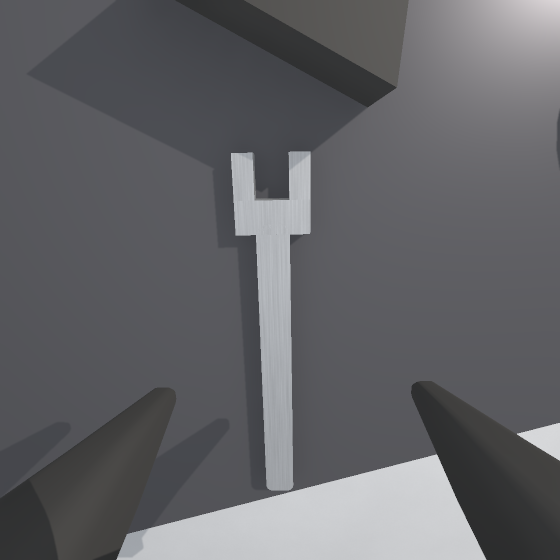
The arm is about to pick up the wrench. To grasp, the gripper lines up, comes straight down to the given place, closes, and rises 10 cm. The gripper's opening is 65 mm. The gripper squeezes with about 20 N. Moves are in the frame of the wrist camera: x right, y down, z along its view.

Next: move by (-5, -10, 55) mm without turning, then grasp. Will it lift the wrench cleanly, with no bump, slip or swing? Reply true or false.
true

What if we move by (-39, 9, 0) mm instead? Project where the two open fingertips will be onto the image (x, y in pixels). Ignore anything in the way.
(35, 428) and (268, 423)

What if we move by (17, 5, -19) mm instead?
(226, 445) and (518, 439)
